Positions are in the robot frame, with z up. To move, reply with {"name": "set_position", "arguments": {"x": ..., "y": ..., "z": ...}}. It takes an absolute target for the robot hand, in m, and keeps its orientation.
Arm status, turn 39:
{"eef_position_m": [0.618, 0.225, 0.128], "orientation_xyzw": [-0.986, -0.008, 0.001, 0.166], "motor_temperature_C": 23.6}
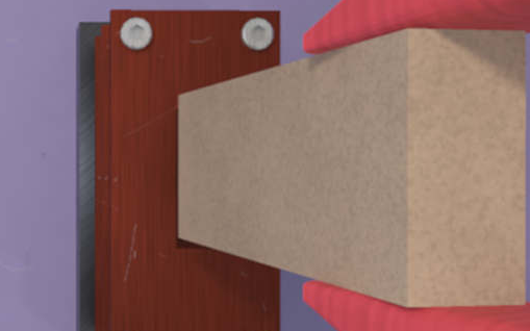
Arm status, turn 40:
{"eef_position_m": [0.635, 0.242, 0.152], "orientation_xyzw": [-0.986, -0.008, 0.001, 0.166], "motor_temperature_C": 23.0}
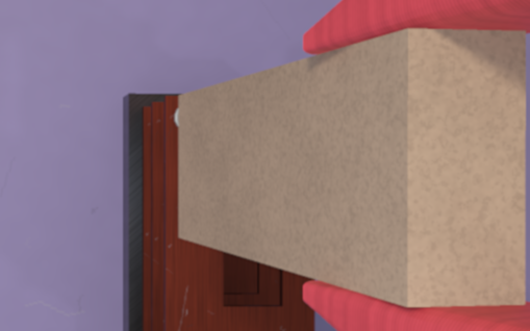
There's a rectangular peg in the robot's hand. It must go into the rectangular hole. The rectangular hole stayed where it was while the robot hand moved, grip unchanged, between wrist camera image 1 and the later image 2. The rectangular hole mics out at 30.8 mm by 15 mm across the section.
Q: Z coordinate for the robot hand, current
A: 0.152 m
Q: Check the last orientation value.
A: [-0.986, -0.008, 0.001, 0.166]
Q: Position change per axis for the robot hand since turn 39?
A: [0.017, 0.017, 0.024]
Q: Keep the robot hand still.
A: {"name": "set_position", "arguments": {"x": 0.635, "y": 0.242, "z": 0.152}}
